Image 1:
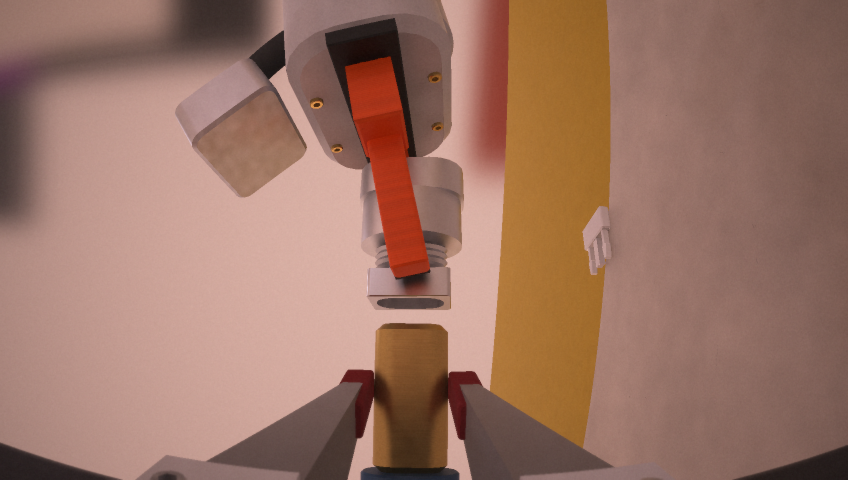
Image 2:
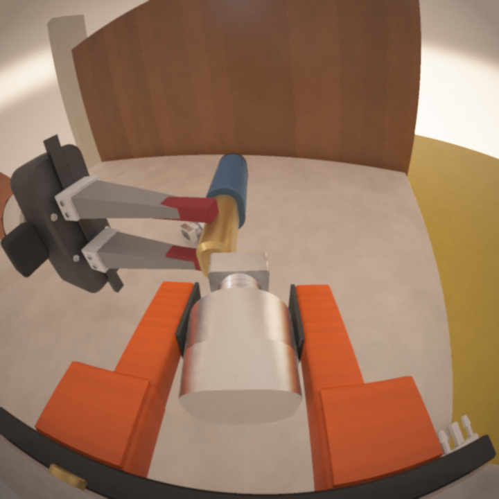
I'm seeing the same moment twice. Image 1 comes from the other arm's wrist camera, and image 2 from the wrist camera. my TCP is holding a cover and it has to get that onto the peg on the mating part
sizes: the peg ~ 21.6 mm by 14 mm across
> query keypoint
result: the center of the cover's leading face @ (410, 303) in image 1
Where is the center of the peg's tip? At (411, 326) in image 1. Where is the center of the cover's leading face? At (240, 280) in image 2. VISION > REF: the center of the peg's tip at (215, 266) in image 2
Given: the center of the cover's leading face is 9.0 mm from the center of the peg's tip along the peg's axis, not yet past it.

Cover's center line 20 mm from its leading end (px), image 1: (411, 246)
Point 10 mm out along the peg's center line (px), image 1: (412, 293)
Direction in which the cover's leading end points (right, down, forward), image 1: [-0.01, 0.93, -0.38]
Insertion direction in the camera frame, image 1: [-0.01, 0.94, -0.33]
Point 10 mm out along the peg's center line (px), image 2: (212, 284)
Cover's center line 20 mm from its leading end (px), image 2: (240, 326)
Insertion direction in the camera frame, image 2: [0.01, -0.62, 0.78]
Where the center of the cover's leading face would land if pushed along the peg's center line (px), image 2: (241, 263)
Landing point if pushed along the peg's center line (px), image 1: (410, 331)

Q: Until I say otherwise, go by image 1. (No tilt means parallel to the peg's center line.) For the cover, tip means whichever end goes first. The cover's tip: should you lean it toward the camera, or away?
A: away

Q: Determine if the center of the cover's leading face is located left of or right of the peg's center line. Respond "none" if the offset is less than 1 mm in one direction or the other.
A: none

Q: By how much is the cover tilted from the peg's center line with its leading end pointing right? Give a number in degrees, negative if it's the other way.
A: 0

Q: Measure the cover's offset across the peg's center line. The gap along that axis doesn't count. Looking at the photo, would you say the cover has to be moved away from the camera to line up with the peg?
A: No

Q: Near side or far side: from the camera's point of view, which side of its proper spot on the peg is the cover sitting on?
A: Far side

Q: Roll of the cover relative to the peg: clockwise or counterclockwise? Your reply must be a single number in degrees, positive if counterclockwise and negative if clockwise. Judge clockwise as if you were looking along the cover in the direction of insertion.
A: -5

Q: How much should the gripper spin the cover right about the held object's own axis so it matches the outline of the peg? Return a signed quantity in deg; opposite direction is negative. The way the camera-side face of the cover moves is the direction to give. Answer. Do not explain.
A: 5

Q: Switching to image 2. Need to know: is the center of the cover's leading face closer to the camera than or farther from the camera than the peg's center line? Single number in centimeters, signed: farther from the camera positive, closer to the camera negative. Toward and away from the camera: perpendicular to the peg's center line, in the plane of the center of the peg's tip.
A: -0.31
